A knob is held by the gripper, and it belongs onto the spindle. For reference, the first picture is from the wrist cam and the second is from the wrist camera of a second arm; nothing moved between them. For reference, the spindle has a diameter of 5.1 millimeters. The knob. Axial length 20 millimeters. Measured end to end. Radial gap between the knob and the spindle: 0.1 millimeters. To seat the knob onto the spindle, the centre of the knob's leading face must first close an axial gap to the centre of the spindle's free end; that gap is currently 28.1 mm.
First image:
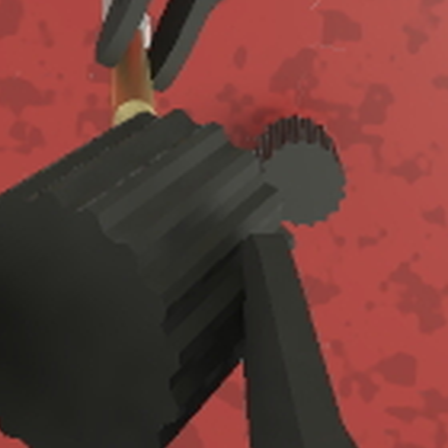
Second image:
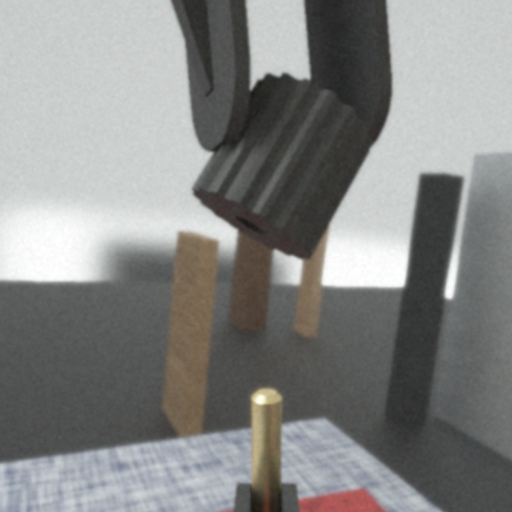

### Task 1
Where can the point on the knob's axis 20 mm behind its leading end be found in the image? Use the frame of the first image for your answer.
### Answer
(55, 333)

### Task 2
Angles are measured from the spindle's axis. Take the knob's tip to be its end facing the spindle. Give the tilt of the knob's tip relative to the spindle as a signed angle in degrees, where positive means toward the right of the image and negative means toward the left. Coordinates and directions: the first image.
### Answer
+33°

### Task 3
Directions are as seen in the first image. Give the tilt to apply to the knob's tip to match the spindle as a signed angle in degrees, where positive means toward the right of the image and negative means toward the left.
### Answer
-33°

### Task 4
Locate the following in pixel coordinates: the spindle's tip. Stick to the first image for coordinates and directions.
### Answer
(135, 125)

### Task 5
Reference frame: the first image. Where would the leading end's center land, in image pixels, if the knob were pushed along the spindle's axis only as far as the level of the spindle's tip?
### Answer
(165, 113)

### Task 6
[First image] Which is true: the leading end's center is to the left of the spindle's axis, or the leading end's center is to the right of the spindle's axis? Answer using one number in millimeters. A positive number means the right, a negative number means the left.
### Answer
3.6

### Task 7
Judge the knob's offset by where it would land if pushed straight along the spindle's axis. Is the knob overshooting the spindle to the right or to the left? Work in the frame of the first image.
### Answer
right

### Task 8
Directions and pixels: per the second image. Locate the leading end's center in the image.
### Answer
(250, 225)

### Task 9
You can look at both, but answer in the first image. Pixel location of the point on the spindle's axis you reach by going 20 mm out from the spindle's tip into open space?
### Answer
(143, 201)

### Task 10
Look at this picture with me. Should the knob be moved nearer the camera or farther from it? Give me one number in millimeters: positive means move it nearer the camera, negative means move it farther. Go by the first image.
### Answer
-0.9 mm

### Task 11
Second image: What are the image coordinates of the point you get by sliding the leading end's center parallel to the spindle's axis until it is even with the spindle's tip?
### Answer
(251, 398)

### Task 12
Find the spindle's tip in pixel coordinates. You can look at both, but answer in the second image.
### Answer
(266, 392)

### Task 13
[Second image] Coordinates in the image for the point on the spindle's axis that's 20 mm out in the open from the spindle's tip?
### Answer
(266, 274)

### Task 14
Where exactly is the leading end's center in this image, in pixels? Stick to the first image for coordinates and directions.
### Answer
(185, 227)

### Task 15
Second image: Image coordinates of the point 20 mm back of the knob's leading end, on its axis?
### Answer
(312, 119)

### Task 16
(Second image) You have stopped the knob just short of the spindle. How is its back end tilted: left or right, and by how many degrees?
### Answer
Right, 30°

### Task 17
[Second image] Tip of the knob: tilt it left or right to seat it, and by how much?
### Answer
Right by 30°

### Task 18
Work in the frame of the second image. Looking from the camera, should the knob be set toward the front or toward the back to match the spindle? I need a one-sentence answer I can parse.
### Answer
It should be set toward the back.
